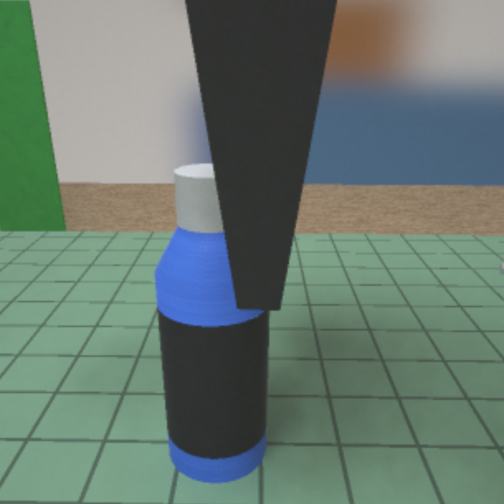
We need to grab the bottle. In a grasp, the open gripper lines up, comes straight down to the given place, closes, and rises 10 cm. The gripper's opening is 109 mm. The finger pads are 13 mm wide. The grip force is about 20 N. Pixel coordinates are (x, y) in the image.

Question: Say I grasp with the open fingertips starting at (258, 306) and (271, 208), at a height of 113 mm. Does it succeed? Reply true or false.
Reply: false
